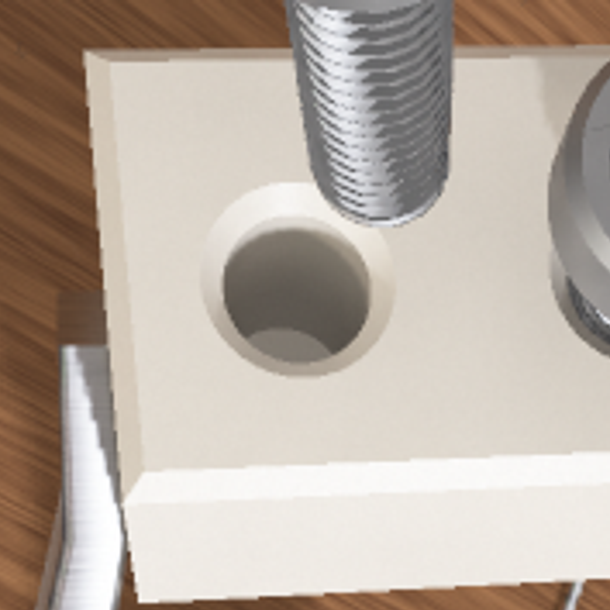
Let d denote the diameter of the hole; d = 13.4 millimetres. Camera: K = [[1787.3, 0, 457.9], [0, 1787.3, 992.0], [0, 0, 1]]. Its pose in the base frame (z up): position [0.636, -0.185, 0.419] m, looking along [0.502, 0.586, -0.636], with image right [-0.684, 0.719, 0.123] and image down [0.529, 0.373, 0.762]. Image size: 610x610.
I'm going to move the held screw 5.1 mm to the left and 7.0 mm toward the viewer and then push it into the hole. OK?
Not yet. Tilt the held screw's back end 7° to the right, pivoting on its tip. Then make that move, and slide it straight in.
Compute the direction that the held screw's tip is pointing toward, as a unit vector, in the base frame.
[0.52, 0.58, -0.63]
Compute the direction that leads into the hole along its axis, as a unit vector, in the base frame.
[0.60, 0.48, -0.64]
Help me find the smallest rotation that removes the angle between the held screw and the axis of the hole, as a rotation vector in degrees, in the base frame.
[-4, -2, -6]
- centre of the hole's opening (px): [298, 280]
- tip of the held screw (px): [380, 161]
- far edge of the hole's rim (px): [311, 207]
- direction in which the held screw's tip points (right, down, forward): [-0.01, 0.01, 1.00]
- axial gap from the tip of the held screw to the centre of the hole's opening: 10.8 mm
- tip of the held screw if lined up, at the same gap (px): [305, 228]
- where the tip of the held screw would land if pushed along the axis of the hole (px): [368, 216]
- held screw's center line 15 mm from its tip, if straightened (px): [400, 68]
